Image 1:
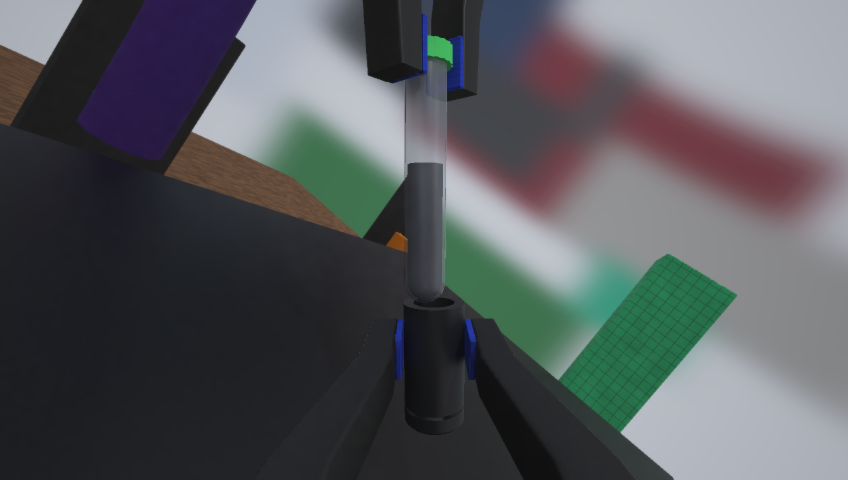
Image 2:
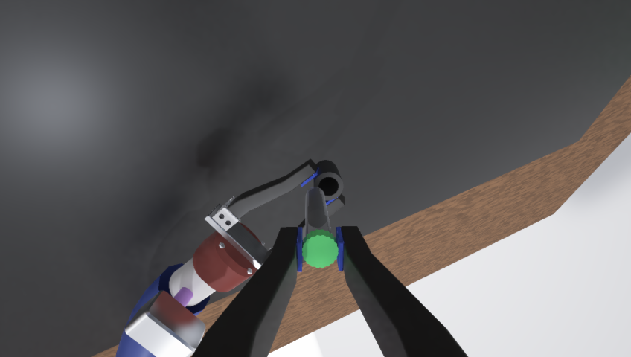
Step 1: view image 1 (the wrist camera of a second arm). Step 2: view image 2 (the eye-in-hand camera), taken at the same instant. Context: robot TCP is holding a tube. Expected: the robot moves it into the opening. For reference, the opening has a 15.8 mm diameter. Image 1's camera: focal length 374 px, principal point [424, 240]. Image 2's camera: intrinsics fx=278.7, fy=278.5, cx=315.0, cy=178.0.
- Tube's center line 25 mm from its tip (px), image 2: [315, 205]
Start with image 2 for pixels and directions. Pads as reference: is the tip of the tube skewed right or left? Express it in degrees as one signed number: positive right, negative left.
-1
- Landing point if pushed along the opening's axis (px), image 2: [314, 192]
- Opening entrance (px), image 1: [433, 302]
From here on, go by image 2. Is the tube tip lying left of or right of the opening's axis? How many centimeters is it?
Left, 1.14 cm
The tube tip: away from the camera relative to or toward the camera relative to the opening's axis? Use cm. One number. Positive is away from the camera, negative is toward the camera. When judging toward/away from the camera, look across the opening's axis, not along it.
0.32
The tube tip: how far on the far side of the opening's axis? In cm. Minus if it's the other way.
0.32
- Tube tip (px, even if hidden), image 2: [314, 193]
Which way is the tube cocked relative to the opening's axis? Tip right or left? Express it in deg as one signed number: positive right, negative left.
-1
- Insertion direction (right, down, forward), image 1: [0.01, 1.00, 0.08]
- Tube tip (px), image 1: [424, 301]
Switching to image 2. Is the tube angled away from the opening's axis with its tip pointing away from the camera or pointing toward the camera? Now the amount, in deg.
0 degrees
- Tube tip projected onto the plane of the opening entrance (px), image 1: [424, 310]
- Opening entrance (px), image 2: [328, 186]
